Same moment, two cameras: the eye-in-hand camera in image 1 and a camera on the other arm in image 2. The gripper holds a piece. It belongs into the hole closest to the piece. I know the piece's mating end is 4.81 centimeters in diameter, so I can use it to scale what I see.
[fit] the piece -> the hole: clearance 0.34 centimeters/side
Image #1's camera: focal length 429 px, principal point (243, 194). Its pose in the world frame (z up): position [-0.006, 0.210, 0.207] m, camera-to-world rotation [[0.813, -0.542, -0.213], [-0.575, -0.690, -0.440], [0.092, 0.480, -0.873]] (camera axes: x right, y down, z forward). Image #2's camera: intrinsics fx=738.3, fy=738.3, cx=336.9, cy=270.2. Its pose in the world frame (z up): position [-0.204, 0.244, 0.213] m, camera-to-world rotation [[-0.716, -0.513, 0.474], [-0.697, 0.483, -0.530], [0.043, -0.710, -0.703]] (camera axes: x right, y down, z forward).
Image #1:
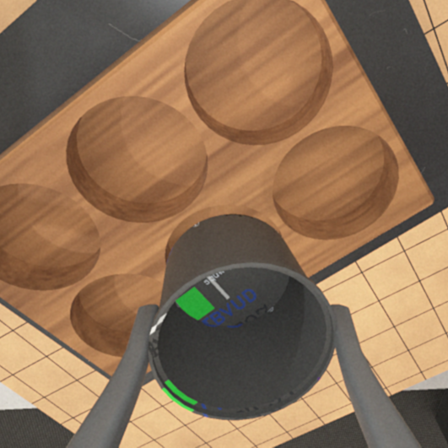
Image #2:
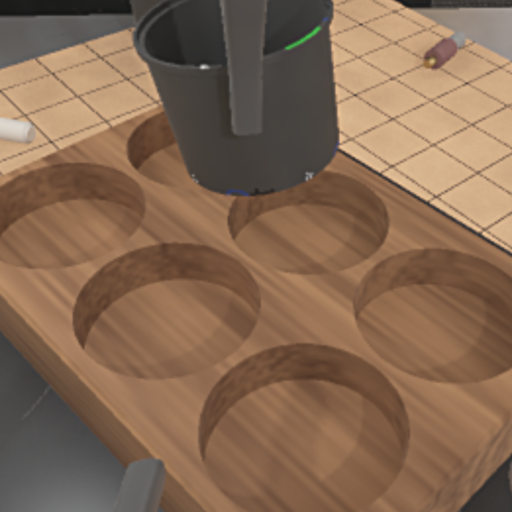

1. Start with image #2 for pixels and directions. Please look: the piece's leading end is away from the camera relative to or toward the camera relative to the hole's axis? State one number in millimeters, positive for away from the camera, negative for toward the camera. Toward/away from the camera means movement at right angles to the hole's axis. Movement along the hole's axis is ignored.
-2
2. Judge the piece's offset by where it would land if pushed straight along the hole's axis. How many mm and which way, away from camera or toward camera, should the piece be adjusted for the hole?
2 mm away from the camera.
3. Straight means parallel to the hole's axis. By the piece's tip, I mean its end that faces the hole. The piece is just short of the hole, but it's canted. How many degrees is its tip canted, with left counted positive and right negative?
-9°
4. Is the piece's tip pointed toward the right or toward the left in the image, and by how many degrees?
Toward the right, 9°
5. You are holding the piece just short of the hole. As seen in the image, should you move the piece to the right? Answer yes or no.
Yes
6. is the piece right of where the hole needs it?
no
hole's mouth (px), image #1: (225, 256)
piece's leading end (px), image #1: (229, 272)
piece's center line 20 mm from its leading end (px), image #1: (236, 302)
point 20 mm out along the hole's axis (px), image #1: (228, 285)
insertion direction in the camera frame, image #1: [-0.09, -0.48, 0.87]
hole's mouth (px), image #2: (309, 217)
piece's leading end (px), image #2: (262, 147)
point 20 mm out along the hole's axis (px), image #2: (310, 170)
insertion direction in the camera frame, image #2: [-0.04, 0.71, 0.70]
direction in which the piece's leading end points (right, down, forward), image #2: [0.12, 0.71, 0.69]
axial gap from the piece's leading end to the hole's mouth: 30 mm
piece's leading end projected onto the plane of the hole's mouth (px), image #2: (264, 221)
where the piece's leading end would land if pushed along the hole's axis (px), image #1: (225, 229)
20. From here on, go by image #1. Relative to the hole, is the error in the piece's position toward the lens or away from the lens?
Toward the lens
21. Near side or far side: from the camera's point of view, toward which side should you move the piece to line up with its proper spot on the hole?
Far side
